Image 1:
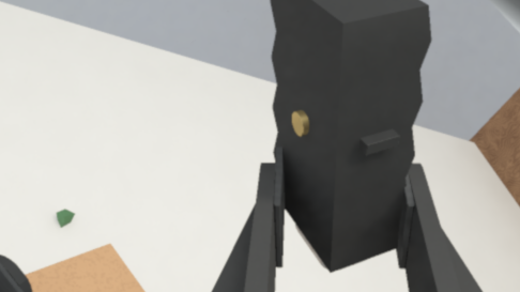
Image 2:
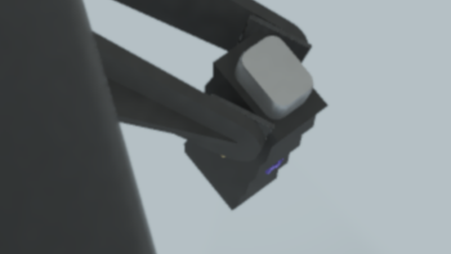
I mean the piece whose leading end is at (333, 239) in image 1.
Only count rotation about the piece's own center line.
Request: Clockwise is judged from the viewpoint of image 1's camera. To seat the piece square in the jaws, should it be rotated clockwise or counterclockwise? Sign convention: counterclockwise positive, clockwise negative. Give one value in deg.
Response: -26.7

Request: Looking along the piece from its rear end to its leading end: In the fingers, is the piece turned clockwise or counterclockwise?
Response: counterclockwise
